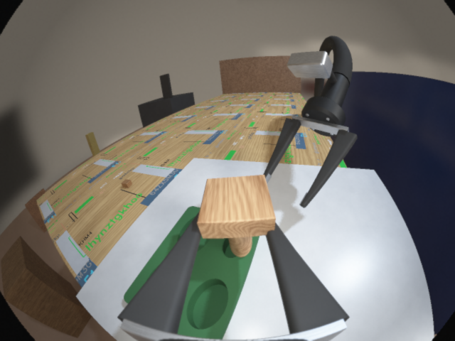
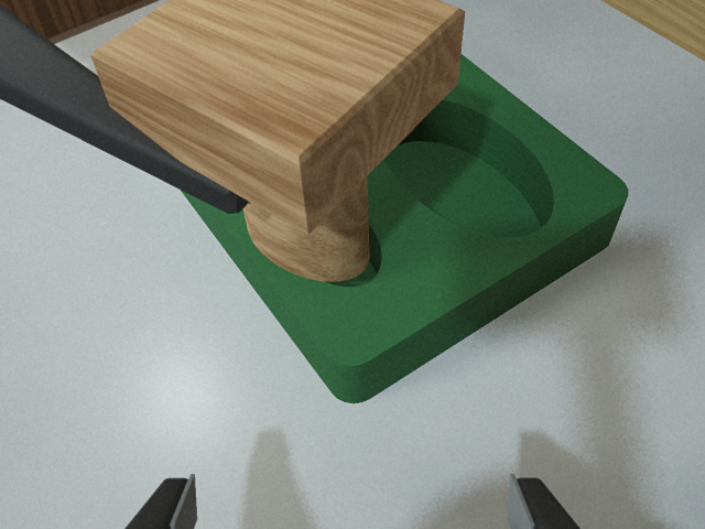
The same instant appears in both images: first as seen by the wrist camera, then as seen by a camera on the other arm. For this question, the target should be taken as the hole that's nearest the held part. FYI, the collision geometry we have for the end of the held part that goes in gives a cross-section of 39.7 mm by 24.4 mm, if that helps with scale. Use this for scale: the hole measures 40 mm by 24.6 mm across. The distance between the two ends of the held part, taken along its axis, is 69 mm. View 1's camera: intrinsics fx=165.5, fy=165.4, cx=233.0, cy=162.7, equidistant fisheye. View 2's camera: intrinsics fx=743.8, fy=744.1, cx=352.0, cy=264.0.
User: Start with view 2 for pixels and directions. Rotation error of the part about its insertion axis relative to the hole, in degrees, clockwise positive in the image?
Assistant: -19

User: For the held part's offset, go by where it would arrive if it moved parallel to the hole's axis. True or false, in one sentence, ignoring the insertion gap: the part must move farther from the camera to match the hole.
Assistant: True, it must move farther from the camera.

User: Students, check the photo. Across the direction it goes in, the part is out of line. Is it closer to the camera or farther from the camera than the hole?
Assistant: Closer

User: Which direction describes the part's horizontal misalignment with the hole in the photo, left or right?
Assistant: Left

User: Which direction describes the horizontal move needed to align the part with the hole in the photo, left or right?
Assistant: Right

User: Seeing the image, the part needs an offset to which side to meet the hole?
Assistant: The right
